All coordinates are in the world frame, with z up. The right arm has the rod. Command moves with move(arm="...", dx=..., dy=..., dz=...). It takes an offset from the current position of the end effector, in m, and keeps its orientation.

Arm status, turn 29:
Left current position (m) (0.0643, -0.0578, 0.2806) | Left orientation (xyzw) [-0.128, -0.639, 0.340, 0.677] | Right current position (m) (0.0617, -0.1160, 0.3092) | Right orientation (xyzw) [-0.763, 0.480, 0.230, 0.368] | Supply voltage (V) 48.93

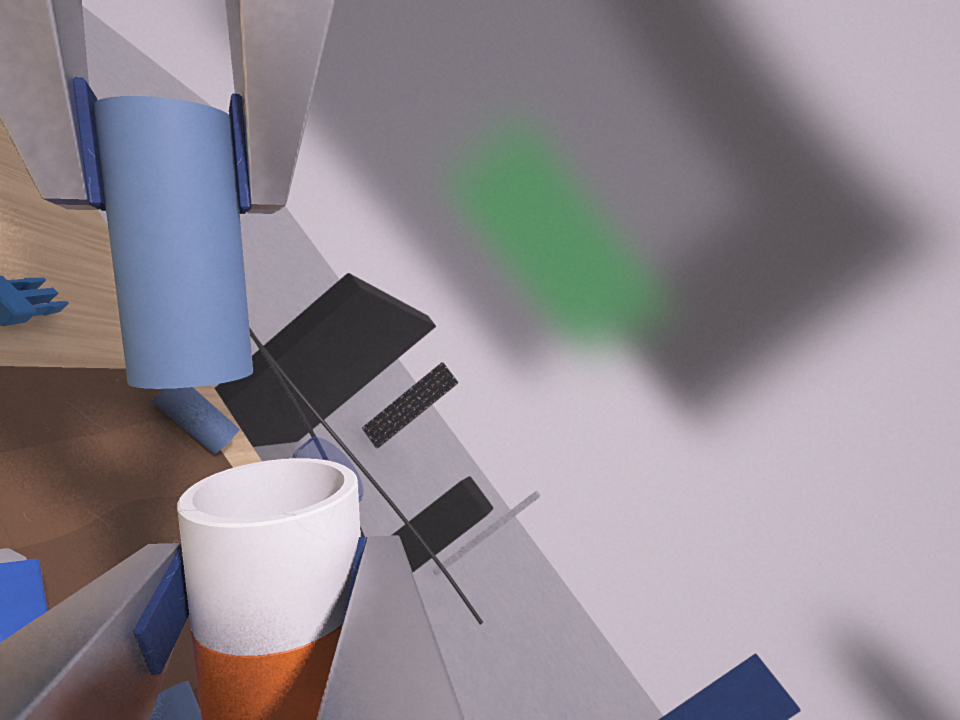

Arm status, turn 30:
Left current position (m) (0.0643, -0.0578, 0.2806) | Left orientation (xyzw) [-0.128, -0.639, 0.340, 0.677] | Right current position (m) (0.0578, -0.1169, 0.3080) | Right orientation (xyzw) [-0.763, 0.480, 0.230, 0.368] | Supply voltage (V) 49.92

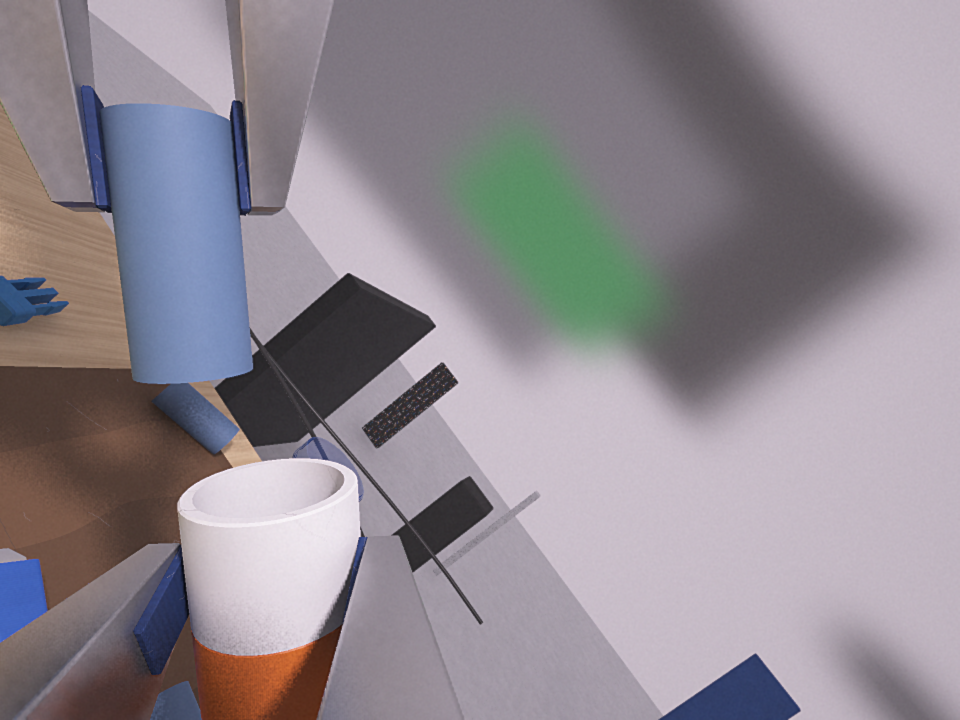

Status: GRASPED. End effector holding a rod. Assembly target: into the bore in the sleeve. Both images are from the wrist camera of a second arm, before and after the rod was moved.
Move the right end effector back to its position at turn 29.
move(arm="right", dx=0.0039, dy=0.0009, dz=0.0012)
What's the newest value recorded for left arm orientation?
[-0.128, -0.639, 0.340, 0.677]
